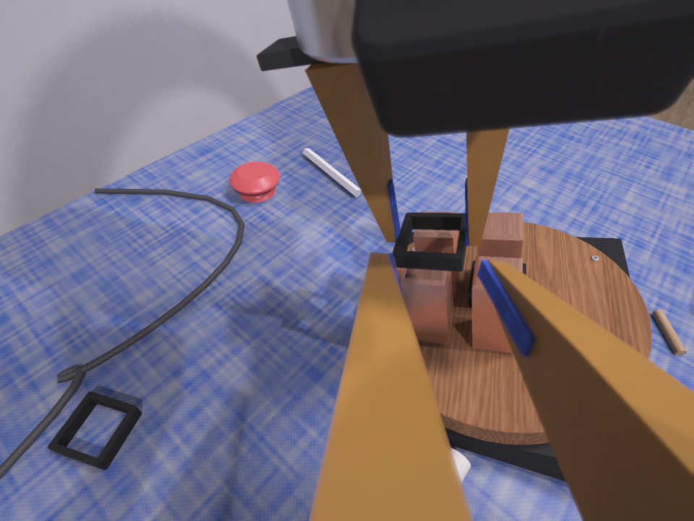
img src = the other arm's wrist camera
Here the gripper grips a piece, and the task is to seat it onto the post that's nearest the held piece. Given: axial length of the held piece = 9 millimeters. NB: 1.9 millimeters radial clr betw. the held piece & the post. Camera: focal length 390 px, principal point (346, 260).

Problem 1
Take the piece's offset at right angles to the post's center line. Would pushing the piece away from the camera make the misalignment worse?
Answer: Yes
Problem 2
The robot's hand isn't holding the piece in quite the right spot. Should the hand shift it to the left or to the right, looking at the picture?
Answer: It should shift it to the left.
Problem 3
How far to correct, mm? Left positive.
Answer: 4.8 mm
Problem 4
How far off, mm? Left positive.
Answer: -4.8 mm
